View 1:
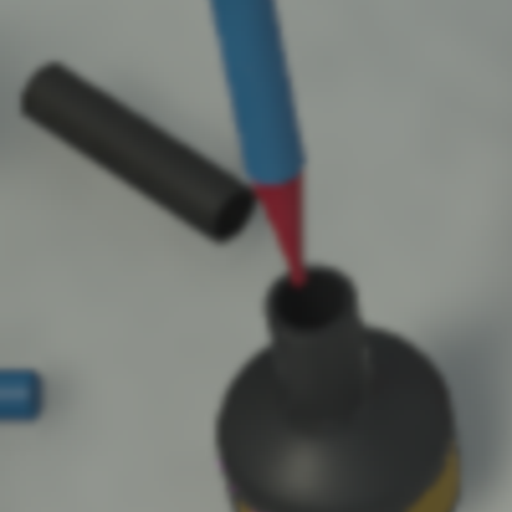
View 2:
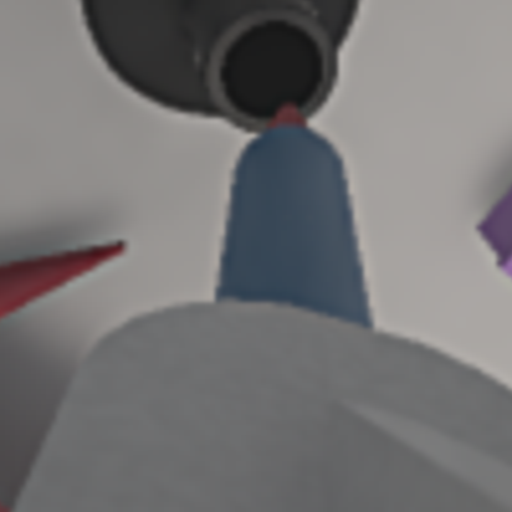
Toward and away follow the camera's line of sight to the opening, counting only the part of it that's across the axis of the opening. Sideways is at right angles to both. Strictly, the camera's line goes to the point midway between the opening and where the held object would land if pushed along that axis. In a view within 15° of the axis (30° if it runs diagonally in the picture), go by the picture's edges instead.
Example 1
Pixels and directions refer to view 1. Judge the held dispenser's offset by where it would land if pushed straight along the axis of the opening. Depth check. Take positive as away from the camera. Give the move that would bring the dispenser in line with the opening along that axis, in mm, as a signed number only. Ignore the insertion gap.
+1.4
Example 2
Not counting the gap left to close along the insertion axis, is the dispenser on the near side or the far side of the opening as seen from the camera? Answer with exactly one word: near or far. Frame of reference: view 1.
near
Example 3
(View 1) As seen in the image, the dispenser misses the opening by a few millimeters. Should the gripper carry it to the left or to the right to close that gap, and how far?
To the right, 1.3 mm
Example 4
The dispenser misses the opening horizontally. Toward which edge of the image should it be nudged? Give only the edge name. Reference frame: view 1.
right
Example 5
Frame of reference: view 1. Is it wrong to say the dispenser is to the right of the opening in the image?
Yes
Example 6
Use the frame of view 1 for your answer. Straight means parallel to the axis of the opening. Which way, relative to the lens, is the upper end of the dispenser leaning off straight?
Away from the lens
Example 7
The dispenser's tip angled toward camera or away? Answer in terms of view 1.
toward
